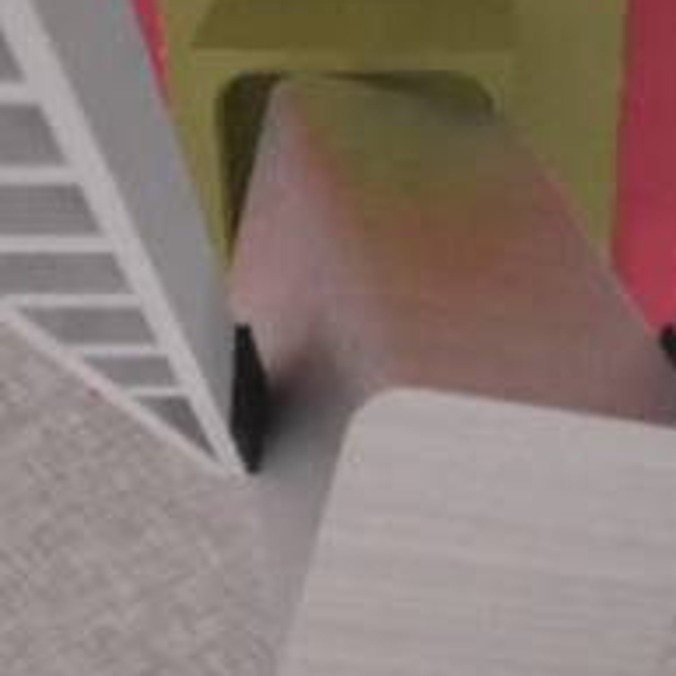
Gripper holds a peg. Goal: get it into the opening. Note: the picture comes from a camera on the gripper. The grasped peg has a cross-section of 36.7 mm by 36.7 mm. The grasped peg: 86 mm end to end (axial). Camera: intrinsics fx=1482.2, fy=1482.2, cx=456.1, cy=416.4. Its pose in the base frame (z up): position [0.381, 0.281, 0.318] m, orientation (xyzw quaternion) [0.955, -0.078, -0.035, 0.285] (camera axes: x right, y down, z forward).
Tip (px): (375, 215)
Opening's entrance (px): (357, 200)
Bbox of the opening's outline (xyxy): [216, 75, 488, 315]
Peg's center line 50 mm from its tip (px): (436, 387)
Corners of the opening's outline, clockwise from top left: (216, 75), (488, 77), (485, 315), (238, 312)
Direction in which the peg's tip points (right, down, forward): [-0.18, -0.51, 0.84]
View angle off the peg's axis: 24°
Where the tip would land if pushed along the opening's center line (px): (378, 198)
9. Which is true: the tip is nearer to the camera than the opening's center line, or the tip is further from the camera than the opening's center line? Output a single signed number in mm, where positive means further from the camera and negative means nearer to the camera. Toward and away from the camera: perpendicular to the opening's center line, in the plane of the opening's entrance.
-0.9
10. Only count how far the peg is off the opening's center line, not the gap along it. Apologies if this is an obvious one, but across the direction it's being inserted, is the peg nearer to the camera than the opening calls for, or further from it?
nearer
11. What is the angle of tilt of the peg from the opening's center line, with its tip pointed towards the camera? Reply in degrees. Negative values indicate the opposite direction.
-5
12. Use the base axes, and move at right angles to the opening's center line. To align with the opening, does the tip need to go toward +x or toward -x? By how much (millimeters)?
-x, 3.1 mm
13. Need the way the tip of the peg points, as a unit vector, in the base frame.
[-0.21, -0.01, -0.98]
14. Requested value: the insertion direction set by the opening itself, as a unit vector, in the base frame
[0.00, 0.00, -1.00]
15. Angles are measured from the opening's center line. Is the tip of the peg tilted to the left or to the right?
The tip is tilted to the left.
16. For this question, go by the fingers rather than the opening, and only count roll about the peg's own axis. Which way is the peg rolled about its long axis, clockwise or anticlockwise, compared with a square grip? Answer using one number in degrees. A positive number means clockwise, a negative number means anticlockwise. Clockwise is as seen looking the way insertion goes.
16
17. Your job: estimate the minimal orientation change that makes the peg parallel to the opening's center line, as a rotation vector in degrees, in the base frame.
[0, -12, 0]
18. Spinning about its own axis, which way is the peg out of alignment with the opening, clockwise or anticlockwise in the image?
It's out clockwise.
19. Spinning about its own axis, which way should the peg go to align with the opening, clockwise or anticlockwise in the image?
It should go anticlockwise.
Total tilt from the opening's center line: 12°
